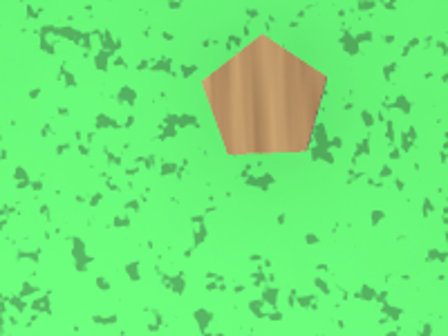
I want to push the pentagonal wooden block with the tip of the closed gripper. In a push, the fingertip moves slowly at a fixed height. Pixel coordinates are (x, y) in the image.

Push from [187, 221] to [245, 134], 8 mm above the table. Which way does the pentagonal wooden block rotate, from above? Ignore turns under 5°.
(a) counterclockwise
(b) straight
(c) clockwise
b
